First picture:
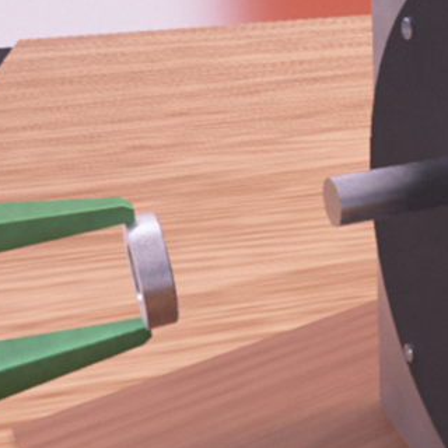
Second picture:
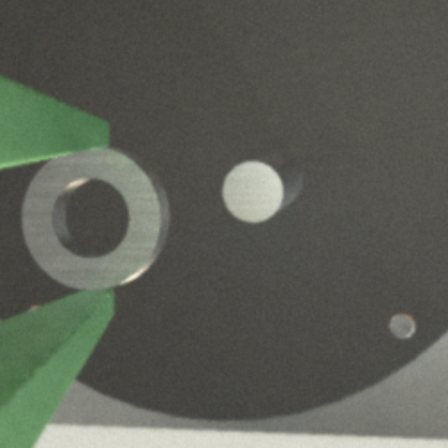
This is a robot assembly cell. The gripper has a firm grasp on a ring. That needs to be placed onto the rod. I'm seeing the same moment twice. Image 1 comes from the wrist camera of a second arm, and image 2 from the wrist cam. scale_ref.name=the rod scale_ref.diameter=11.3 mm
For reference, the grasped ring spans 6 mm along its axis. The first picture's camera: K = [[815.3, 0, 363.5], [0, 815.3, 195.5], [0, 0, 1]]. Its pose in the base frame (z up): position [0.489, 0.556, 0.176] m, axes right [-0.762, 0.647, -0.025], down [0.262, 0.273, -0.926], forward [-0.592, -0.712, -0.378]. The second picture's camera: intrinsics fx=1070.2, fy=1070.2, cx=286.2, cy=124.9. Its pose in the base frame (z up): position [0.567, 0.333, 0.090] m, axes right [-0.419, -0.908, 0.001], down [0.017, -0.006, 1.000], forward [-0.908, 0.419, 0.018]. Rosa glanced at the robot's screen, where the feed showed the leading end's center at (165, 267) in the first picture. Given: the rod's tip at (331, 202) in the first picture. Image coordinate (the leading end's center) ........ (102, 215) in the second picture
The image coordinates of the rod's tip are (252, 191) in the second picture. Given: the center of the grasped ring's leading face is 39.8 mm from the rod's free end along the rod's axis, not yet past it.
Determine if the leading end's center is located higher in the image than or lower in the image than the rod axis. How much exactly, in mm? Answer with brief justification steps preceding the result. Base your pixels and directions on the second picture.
Leading end at (102, 215), rod at (252, 191)
Gap along the axis ≈ 39.8 mm
Pushed straight on, it lands at (165, 194)
Its miss has a component of 3.4 px toward the bottom of the picture
Scale that way ≈ 5.29 px/mm
Offset = 3.4 / 5.29 = 0.6 mm
Answer: lower, 0.6 mm

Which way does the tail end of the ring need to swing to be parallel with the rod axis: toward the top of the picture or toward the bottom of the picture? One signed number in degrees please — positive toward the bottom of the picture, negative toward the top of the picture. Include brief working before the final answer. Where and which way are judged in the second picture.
Leading end at (102, 215)
10 mm back along its center line: (81, 220)
If it were straight, that would be at (81, 222)
The difference has a component of 2.7 px toward the top of the picture
At about 6.95 px/mm, that's 2.7 / 6.95 = 0.4 mm
Its tail end leans asin(0.4 / 10) = 2° that way, so its leading end points toward the bottom of the picture
Answer: +2

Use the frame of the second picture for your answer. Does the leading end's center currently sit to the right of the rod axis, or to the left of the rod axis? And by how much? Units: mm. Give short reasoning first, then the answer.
Leading end at (102, 215), rod at (252, 191)
Gap along the axis ≈ 39.8 mm
Pushed straight on, it lands at (165, 194)
Its miss has a component of 87.4 px left
Scale that way ≈ 5.2 px/mm
Offset = 87.4 / 5.2 = 16.8 mm
Answer: left, 16.8 mm

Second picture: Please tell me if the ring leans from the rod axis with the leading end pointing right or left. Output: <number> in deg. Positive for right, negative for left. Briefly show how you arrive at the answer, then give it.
Leading end at (102, 215)
10 mm back along its center line: (81, 220)
If it were straight, that would be at (81, 222)
The difference has a component of 0.5 px left
At about 6.73 px/mm, that's 0.5 / 6.73 = 0.1 mm
Its tail end leans asin(0.1 / 10) = 1° that way, so its leading end points right
Answer: +1
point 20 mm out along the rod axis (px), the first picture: (244, 218)
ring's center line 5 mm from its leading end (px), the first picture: (138, 273)
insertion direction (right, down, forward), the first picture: [0.92, -0.17, 0.35]
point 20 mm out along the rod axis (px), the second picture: (233, 201)
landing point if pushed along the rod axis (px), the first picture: (360, 228)

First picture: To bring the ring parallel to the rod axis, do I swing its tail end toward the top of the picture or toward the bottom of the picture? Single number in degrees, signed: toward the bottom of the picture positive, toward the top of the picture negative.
-2

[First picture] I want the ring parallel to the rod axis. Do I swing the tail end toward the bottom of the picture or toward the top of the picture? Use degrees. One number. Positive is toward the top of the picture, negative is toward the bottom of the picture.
+2
